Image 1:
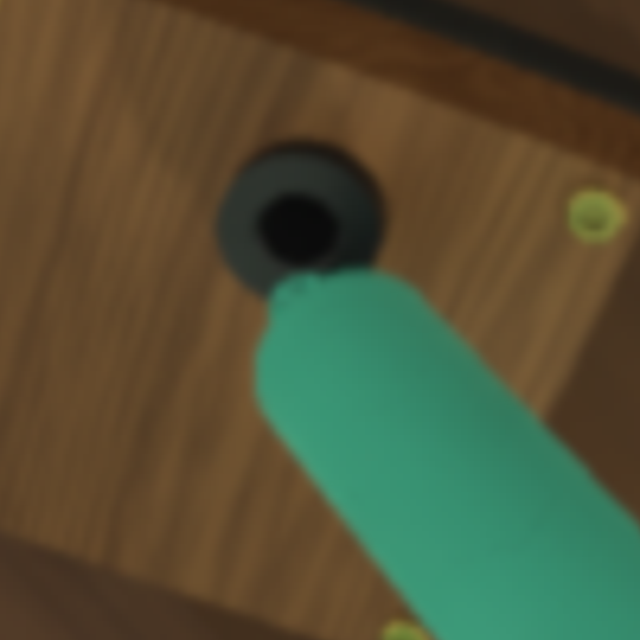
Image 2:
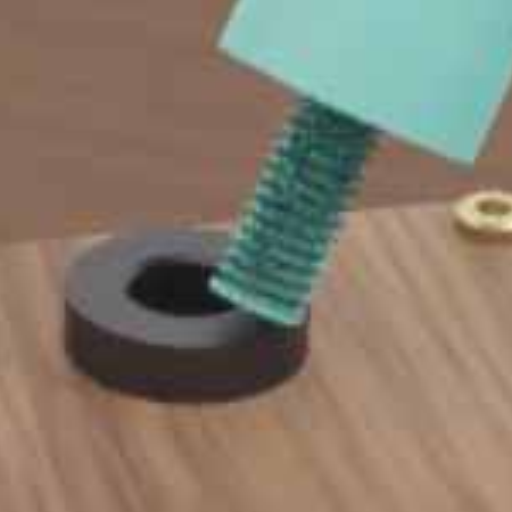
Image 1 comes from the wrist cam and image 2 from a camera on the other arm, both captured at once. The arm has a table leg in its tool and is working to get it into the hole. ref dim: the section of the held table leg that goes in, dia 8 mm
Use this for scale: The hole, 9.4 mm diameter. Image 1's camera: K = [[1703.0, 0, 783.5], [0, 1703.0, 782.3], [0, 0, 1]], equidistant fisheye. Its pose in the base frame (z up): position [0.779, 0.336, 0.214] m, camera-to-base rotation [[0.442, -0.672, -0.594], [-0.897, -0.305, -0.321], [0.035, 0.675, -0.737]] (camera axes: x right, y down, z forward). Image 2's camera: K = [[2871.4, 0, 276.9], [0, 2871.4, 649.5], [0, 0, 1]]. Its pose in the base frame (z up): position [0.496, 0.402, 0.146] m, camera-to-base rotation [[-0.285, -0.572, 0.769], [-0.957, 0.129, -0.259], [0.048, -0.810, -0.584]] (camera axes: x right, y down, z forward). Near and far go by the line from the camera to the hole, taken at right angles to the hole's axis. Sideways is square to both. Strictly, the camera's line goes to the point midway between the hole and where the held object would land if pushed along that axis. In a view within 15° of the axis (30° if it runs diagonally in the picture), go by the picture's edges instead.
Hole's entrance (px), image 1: (297, 233)
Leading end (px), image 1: (299, 304)
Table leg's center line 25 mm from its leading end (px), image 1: (374, 392)
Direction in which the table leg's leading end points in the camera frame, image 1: [-0.53, -0.58, 0.62]
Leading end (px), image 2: (254, 305)
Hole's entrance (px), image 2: (188, 284)
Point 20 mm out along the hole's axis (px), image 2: (196, 48)
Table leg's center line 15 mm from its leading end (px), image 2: (336, 125)
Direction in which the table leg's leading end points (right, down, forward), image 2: [-0.42, 0.88, 0.23]
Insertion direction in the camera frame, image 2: [-0.05, 0.81, 0.58]
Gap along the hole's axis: 0.20 cm
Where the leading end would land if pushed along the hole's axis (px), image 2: (253, 327)
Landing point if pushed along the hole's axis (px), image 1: (302, 297)
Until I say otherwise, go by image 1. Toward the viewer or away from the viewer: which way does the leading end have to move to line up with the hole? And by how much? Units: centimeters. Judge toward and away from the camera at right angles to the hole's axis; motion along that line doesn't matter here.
0.73 cm toward
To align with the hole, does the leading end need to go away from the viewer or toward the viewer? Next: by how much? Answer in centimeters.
0.73 cm toward
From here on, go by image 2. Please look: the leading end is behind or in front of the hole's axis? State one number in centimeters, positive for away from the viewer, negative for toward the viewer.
-0.64
